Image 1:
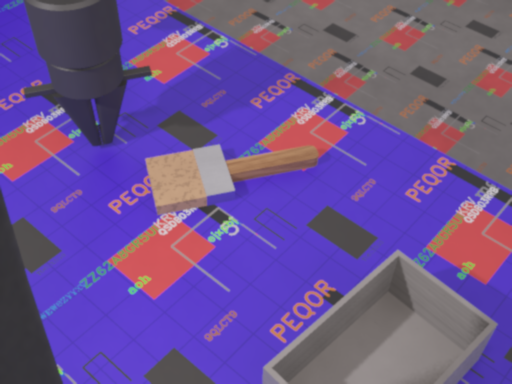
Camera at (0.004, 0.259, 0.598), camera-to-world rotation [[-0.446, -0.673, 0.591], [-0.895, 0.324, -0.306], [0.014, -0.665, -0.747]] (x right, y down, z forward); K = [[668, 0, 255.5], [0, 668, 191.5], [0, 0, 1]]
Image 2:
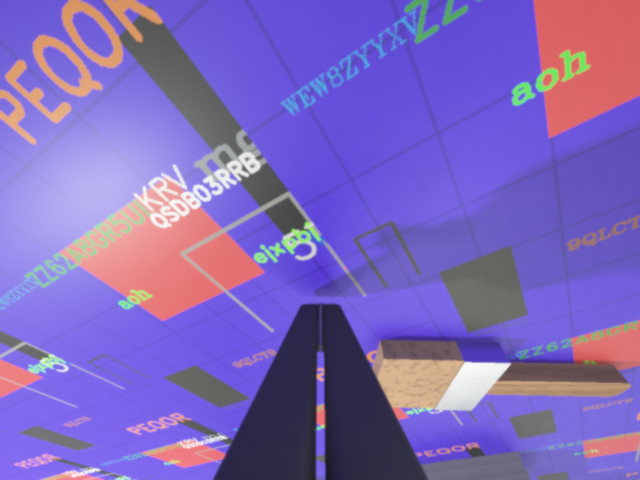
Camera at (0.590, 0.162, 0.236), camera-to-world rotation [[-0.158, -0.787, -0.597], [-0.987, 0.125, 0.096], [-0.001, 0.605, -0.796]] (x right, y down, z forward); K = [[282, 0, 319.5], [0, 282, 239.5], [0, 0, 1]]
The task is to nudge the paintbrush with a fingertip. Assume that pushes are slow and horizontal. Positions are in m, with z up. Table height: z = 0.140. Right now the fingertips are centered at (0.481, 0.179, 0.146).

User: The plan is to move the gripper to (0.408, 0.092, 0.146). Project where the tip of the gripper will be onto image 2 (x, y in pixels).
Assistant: (479, 368)

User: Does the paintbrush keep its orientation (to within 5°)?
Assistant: Yes.

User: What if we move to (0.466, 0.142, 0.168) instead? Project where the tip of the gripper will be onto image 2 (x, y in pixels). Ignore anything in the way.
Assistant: (406, 358)

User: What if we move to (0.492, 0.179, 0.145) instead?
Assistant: (317, 289)

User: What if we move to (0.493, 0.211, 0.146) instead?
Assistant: (250, 298)

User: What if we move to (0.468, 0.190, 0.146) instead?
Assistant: (304, 324)
